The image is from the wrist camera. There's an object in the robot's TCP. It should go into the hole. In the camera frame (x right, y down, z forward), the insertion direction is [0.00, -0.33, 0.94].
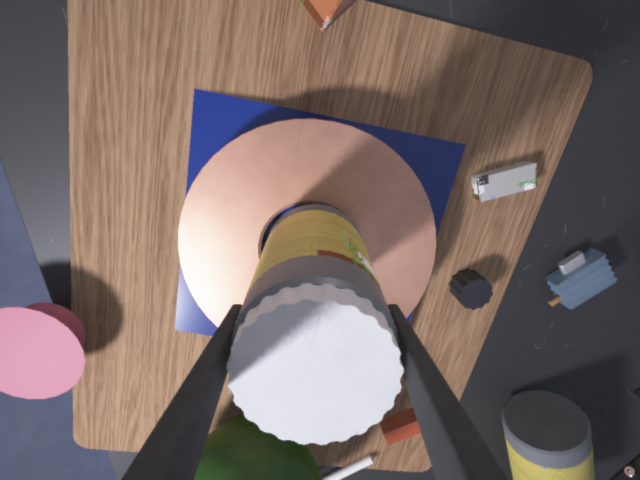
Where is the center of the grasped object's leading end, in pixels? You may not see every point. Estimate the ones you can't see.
(314, 250)

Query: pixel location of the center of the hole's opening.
(310, 251)

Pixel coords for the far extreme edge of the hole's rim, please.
(309, 295)

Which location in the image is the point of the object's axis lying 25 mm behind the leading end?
(314, 264)

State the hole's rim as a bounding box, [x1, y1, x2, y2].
[260, 203, 358, 295]

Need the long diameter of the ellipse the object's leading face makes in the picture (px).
90

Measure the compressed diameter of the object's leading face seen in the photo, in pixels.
84

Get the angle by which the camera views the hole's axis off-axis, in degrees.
21

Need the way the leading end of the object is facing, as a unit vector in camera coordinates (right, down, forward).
[0.00, -0.33, 0.94]

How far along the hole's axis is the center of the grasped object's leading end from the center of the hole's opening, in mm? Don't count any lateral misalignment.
0.7 mm

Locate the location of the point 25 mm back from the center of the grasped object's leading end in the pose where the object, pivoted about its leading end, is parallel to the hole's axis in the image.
(314, 264)

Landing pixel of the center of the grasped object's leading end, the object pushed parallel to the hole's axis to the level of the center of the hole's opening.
(314, 249)

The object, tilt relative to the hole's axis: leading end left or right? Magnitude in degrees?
0°

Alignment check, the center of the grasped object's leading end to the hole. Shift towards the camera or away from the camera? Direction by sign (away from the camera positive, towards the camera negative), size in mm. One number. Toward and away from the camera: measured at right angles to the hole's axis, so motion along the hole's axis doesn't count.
1.4

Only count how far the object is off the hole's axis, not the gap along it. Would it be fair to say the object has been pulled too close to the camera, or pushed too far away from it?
pulled

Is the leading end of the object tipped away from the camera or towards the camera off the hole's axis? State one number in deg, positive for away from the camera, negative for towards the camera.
0
